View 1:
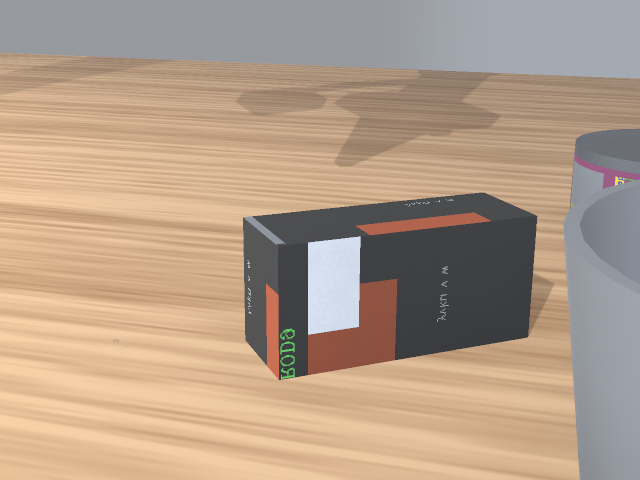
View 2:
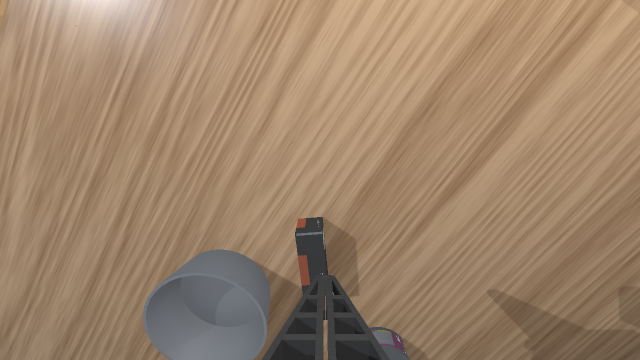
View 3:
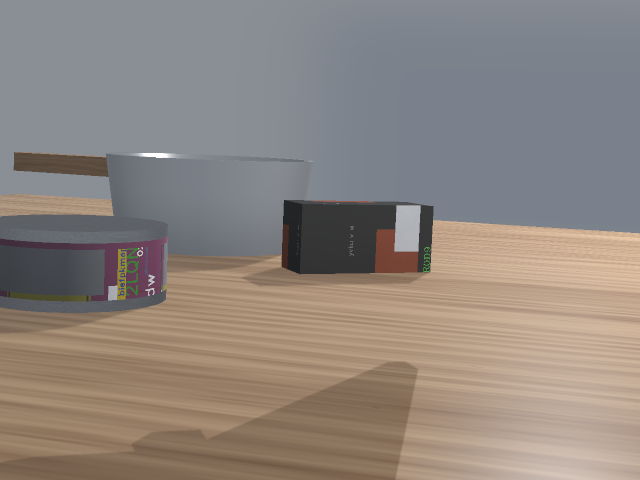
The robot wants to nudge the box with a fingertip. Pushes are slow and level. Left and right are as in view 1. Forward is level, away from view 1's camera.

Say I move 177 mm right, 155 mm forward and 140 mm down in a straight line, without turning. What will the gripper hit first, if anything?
Nothing
